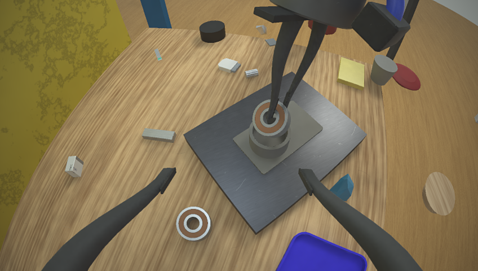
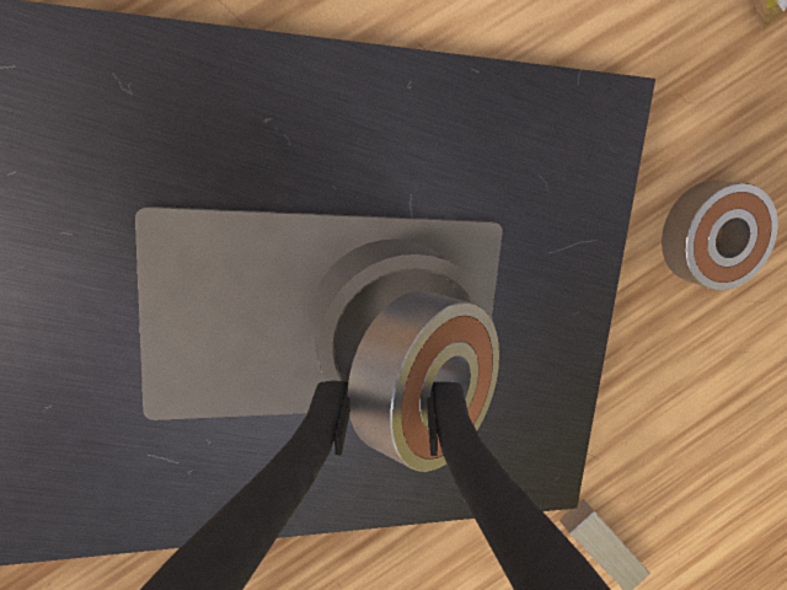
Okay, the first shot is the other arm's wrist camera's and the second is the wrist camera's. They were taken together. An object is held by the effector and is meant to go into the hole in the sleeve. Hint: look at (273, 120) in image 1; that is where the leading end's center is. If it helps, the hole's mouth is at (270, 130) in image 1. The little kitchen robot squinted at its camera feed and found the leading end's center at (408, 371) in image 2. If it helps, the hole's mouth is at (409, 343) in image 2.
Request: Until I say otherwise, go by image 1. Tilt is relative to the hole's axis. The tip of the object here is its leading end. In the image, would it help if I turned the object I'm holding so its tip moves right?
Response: No
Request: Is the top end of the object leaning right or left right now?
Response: Left
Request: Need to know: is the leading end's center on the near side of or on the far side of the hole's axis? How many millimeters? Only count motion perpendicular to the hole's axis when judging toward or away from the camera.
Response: Far side, 5 mm
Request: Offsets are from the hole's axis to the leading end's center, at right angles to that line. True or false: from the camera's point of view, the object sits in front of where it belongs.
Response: False
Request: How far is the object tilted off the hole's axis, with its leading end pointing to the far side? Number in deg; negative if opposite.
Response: 26
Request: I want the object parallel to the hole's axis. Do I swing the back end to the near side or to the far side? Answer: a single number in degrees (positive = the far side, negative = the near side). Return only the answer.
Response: 26
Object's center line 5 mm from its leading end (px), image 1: (272, 119)
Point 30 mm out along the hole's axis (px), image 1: (271, 116)
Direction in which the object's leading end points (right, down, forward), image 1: [0.46, 0.15, 0.88]
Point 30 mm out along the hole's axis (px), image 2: (442, 386)
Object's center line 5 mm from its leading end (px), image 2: (422, 376)
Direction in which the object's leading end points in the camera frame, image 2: [-0.73, -0.20, 0.65]
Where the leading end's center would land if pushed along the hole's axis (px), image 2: (392, 347)
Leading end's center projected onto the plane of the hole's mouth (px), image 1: (272, 128)
